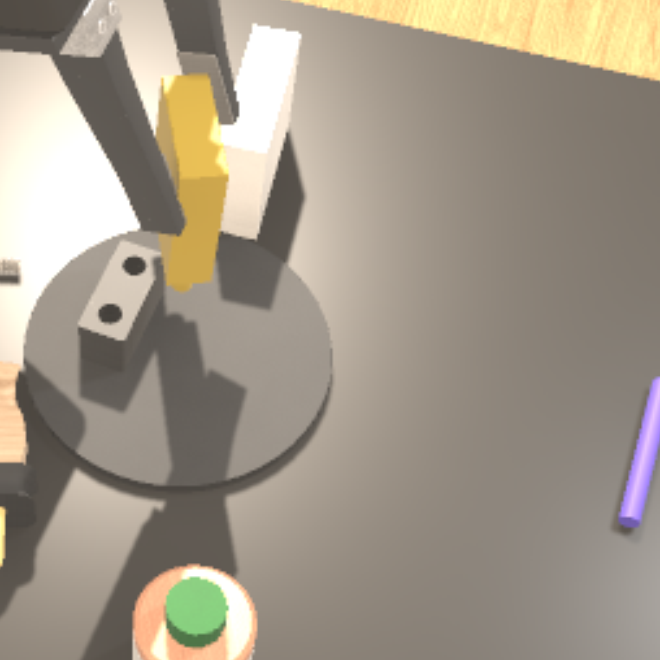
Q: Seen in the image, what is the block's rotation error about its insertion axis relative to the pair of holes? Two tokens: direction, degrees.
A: anticlockwise 29.9
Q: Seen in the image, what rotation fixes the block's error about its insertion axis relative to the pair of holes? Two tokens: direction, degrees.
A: clockwise 29.9
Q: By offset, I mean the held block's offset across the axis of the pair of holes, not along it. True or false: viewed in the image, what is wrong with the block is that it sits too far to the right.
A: True
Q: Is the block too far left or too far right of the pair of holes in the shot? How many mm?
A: Right, 21.0 mm
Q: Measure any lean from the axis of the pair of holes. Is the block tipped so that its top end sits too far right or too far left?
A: right
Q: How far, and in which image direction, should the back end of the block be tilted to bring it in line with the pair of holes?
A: 2.9° to the left
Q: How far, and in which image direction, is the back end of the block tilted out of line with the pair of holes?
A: 2.9° to the right
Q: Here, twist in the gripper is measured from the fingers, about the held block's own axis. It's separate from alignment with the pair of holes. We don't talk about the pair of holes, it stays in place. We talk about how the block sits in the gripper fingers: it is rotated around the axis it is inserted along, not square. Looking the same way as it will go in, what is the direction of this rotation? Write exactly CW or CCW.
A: CCW
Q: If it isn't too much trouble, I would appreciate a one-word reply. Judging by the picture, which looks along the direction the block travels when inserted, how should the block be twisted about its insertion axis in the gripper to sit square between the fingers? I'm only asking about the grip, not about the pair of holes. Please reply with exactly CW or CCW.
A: CW
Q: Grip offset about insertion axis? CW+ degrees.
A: -29.9°
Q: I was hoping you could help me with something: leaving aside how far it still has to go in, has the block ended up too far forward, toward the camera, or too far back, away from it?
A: back
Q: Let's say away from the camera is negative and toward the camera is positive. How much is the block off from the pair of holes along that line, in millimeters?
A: -11.1 mm
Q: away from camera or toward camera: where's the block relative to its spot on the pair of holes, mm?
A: away from camera, 11.1 mm
